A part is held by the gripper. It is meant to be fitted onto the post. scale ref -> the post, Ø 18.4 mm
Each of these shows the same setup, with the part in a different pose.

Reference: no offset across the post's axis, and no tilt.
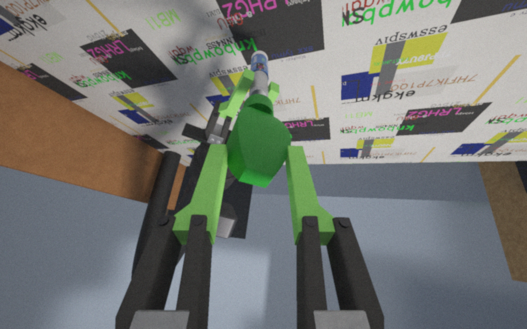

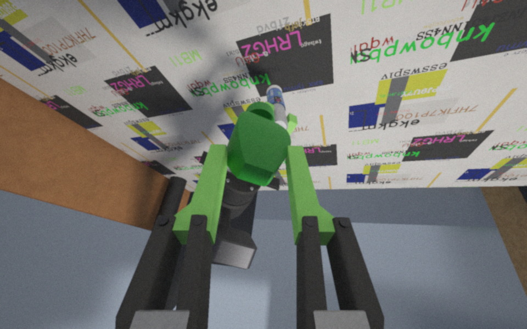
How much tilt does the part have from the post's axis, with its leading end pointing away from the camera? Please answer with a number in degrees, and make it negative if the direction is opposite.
0
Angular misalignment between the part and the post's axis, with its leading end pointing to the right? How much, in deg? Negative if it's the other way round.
1
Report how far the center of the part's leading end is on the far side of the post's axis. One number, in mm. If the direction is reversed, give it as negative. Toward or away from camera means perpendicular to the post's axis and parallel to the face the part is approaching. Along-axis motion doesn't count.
-19.2
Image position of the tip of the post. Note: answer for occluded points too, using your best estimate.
(279, 127)
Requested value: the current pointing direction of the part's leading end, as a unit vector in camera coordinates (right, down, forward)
[0.02, -0.63, 0.78]

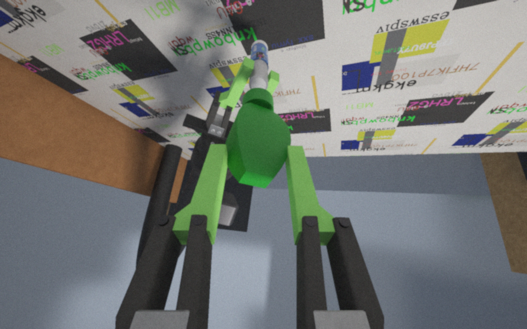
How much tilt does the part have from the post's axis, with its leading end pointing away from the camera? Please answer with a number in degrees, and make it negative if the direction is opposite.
-5
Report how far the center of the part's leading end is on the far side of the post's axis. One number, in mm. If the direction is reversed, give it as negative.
0.0
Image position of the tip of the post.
(258, 85)
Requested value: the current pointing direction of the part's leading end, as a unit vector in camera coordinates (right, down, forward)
[0.00, -0.79, 0.62]

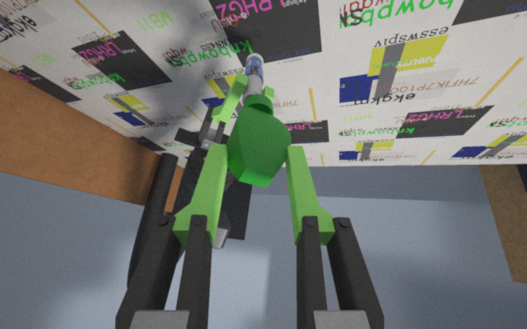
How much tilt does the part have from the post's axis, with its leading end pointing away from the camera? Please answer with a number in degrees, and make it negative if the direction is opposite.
0
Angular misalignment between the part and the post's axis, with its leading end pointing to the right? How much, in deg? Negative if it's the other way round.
0
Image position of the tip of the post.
(252, 101)
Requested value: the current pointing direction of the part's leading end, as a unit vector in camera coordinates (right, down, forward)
[0.00, -0.72, 0.69]

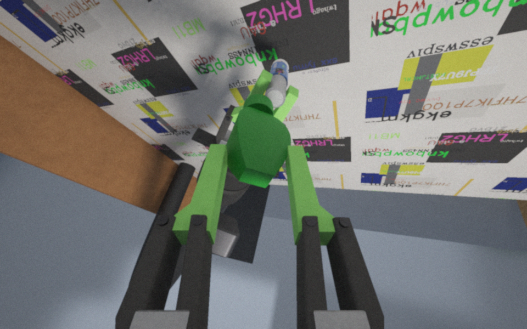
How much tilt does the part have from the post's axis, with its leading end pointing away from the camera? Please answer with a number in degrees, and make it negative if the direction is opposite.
-5
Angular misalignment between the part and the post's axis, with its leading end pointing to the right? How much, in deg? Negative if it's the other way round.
-8
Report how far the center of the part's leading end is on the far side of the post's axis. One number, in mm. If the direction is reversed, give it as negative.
10.2
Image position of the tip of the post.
(274, 98)
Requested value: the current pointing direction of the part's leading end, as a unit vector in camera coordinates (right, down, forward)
[0.00, -0.72, 0.69]

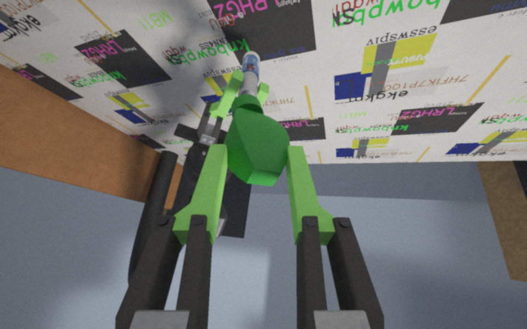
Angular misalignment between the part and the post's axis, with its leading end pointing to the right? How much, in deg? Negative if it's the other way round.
-11
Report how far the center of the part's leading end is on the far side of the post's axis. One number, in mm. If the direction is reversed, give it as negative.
-1.7
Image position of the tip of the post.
(247, 97)
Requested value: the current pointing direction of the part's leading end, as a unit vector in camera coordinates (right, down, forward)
[-0.19, -0.71, 0.68]
